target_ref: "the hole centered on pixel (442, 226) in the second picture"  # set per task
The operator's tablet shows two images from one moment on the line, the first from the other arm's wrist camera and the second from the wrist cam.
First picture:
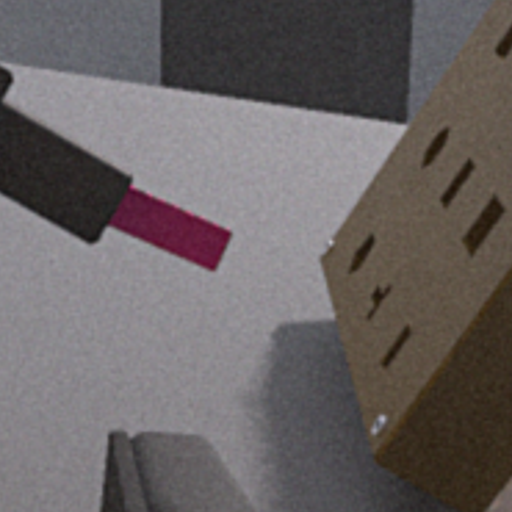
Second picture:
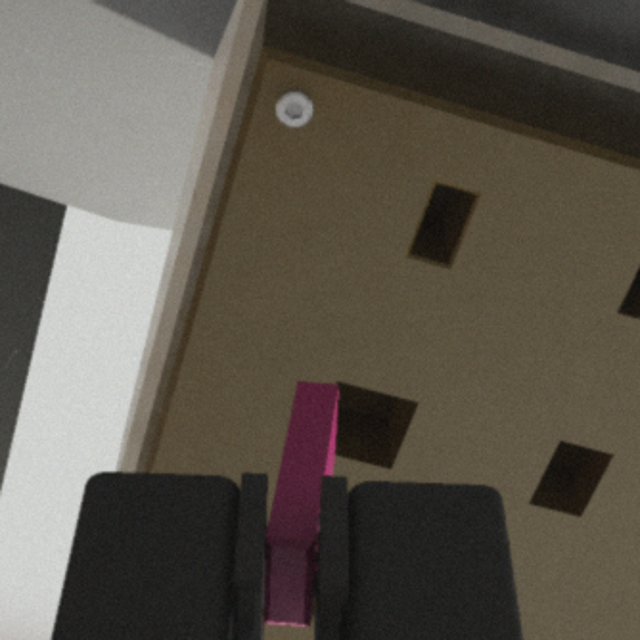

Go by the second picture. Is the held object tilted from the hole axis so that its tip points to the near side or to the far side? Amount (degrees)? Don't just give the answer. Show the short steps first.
If it were straight, the held object would be seen about 34° from end-on
It's seen about 28° from end-on
Its back end leans 34 - 28 = 6° to the near side, so its tip points to the far side
Answer: 6° to the far side
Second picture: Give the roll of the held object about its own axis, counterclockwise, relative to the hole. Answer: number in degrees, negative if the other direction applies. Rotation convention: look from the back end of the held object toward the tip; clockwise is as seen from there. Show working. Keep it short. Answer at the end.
Across its tip, its midline runs from [302, 418] to [331, 420]
Matched to the hole, that would run from [302, 414] to [330, 423]
So it's rolled about 15° counterclockwise
Answer: 15
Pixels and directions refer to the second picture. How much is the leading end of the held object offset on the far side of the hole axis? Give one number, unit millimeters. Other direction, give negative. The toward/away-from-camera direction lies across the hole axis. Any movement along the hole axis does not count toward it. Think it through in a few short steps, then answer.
The second picture: tip at [316, 419], hole at [442, 226]
The first picture: tip at [222, 251], hole at [395, 348]
Let g be the gap along the axis, d the offset away from the second picture's camera, and s the offset to the right in the second picture
s ≈ -15.2 mm
In the second picture it looks 16.9 mm out along the axis: 0.45 g + 0.89 d + 0.08 s = 16.9
In the first picture it looks 38.0 mm out along the axis: 0.95 g + 0.04 d + 0.31 s = 38.0
Solving: g = 45.1 mm, d = -2.4 mm
Answer: -2.4
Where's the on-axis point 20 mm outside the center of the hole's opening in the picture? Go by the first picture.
[314, 301]
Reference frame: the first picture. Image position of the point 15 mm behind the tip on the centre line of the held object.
[154, 221]
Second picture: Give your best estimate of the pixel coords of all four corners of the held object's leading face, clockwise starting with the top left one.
[303, 384], [333, 386], [329, 453], [300, 451]
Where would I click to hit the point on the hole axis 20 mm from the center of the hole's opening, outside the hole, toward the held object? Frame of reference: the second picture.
[452, 305]
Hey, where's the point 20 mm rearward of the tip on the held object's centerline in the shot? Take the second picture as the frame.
[298, 522]
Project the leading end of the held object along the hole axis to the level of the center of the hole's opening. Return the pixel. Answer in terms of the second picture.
[319, 218]
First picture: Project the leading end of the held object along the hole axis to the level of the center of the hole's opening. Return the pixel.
[415, 362]
